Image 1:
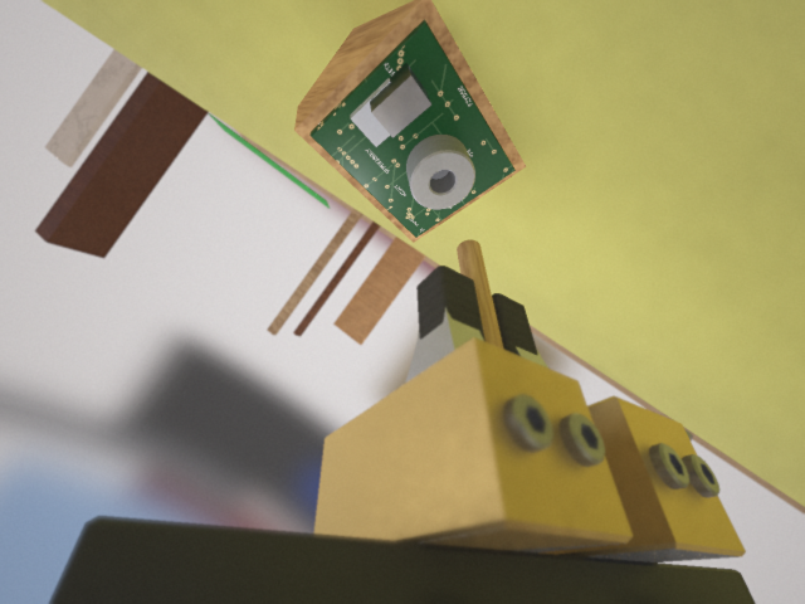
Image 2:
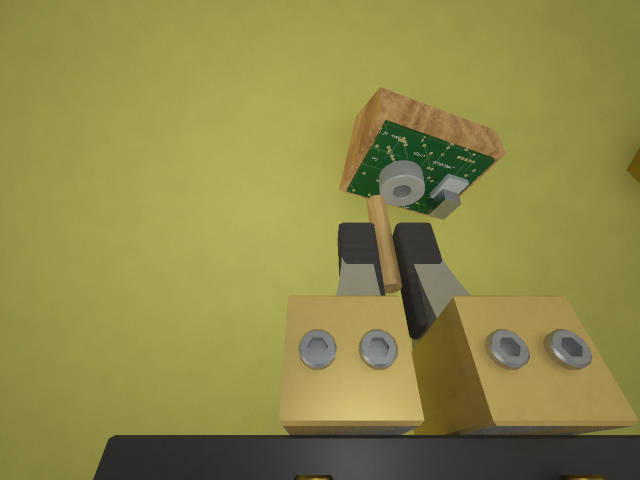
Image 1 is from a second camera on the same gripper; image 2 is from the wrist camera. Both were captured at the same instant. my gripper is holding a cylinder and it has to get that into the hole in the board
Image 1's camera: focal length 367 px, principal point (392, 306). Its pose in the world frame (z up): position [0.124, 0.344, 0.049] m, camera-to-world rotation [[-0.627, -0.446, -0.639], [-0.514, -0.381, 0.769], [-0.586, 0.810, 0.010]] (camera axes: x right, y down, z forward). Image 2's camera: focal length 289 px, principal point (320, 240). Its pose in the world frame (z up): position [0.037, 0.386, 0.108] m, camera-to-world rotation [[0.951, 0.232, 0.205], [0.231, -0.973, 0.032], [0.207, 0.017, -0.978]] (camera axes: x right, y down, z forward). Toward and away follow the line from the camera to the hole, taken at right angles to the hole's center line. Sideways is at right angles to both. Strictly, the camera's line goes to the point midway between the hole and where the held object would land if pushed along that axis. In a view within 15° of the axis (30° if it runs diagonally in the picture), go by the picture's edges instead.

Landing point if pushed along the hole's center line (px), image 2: (374, 177)
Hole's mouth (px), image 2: (402, 192)
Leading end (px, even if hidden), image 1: (468, 247)
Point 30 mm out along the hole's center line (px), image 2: (411, 273)
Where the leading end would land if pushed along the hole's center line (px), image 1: (458, 220)
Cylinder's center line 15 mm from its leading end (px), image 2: (382, 241)
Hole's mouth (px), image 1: (443, 182)
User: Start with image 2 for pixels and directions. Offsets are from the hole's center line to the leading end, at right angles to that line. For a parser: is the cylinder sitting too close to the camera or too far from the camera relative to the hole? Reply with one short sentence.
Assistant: It is too close to the camera.
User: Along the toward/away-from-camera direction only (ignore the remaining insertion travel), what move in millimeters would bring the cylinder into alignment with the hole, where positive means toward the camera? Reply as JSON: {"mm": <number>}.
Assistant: {"mm": -8}
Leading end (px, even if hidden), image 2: (375, 200)
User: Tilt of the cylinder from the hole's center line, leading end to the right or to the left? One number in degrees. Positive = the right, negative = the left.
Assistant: -5.2
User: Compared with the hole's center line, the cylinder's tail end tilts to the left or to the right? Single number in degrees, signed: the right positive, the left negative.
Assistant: 5.2
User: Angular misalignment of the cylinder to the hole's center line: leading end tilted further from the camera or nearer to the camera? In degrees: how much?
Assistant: 2.7° further
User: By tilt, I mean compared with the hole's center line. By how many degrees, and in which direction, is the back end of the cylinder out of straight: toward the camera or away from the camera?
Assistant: 2.7°, toward the camera
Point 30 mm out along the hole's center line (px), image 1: (477, 282)
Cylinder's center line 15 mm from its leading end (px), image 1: (478, 298)
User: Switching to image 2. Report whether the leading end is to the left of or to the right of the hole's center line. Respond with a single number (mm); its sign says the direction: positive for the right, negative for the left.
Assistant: -8
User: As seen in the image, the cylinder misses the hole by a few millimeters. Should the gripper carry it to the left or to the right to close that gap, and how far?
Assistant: To the right, 8 mm
